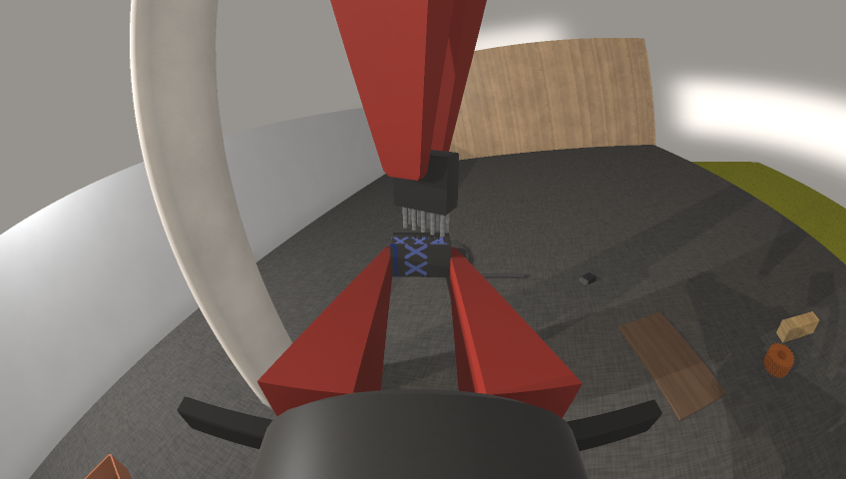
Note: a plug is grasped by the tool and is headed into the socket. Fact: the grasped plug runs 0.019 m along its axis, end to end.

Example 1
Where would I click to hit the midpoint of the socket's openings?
[427, 237]

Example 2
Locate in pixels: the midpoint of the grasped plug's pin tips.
[425, 229]

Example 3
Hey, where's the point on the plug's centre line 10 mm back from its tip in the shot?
[425, 190]

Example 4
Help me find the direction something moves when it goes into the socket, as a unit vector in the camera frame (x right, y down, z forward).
[-0.01, 0.92, 0.39]

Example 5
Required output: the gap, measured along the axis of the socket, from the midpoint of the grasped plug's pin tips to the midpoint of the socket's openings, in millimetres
25.0 mm

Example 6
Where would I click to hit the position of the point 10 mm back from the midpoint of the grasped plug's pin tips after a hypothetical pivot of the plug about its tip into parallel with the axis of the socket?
[426, 189]

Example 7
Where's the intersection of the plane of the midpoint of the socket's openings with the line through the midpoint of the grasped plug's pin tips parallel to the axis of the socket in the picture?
[424, 312]

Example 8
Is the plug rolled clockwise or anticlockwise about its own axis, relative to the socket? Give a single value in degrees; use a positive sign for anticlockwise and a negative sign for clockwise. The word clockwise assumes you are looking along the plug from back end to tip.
-29.5

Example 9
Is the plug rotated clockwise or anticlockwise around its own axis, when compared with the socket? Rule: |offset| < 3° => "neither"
Clockwise

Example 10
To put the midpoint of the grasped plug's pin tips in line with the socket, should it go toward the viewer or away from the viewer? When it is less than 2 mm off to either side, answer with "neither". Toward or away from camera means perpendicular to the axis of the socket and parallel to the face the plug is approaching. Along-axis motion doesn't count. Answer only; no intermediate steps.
Away

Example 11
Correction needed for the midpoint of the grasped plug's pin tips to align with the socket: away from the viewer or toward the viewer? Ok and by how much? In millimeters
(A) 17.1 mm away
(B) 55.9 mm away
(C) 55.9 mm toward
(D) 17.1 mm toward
B

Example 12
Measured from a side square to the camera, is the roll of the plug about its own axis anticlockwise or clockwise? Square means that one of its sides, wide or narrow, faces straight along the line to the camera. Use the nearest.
Clockwise

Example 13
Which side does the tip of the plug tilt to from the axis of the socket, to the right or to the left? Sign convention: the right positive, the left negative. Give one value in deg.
1.0

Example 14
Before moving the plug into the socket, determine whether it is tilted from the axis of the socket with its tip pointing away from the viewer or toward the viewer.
Away

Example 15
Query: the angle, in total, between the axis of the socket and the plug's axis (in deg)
5.0°
